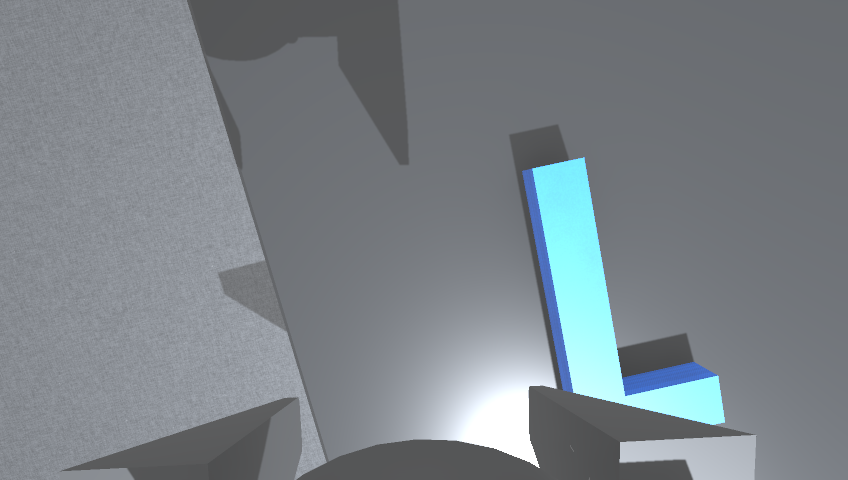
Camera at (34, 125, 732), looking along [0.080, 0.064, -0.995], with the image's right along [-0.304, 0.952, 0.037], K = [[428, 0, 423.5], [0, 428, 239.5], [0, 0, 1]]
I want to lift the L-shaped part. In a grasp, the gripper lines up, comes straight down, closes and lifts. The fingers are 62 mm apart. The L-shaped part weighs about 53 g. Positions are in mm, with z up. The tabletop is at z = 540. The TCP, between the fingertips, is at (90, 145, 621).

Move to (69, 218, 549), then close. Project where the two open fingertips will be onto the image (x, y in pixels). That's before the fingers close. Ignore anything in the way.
(515, 340) and (653, 334)

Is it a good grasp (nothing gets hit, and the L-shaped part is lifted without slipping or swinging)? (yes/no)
yes

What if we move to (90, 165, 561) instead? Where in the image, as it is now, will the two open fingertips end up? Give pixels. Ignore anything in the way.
(385, 361) and (535, 354)

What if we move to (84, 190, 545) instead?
(445, 351) and (581, 345)
